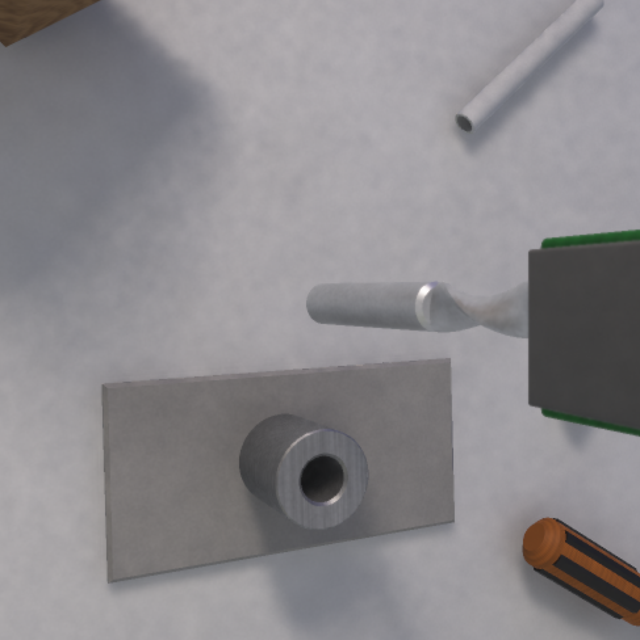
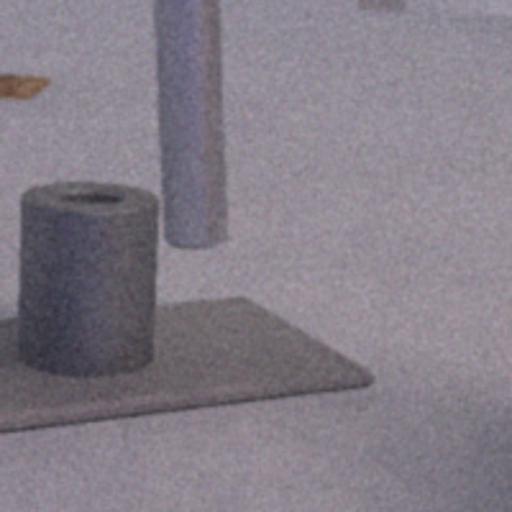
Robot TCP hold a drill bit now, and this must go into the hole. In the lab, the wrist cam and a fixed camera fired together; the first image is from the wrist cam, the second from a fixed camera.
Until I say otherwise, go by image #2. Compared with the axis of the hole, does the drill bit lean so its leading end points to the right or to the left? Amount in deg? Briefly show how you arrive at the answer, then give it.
Leading end at (196, 242)
30 mm back along its center line: (187, 20)
If it were straight, that would be at (207, 19)
The difference has a component of 20.0 px to the left
At about 7.69 px/mm, that's 20.0 / 7.69 = 2.6 mm
Its rear end leans asin(2.6 / 30) = 5° that way, so its leading end points to the right
Final answer: Right, 5°
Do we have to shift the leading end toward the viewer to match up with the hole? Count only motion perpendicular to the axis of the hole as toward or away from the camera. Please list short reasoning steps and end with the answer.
Image #2: leading end at (196, 242), hole at (91, 195)
Image #1: leading end at (322, 303), hole at (323, 479)
Let g be the gap along the axis, d the offset away from image #2's camera, and s the offset to the right in image #2
s ≈ 15.5 mm
In image #2 it looks -5.8 mm out along the axis: 0.98 g + 0.22 d - 0.01 s = -5.8
In image #1 it looks -32.4 mm across the axis (down is positive): 0.99 d + 0.13 s = -32.4
Solving: g = 2.0 mm, d = -34.8 mm
Final answer: No
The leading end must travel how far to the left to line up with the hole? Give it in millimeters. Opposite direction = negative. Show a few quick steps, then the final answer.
Leading end at (196, 242), hole at (91, 195)
Gap along the axis ≈ 1.9 mm
Pushed straight in, it lands at (195, 256)
Its miss has a component of 106.4 px to the right
Scale that way ≈ 6.88 px/mm
Offset = 106.4 / 6.88 = 15.5 mm
Final answer: 15.5
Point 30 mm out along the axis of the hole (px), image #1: (387, 511)
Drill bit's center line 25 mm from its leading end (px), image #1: (385, 305)
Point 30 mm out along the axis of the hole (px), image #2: (97, 4)
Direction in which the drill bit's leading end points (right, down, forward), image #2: [0.04, 0.98, 0.21]
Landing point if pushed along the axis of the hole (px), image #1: (319, 303)
